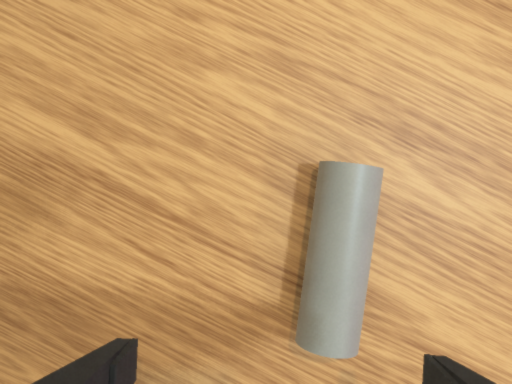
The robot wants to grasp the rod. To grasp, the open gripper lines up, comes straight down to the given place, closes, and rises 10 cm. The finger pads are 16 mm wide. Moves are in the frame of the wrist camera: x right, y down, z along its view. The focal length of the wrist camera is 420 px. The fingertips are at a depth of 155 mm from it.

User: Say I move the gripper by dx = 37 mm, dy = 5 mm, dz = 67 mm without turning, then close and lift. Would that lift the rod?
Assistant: No.
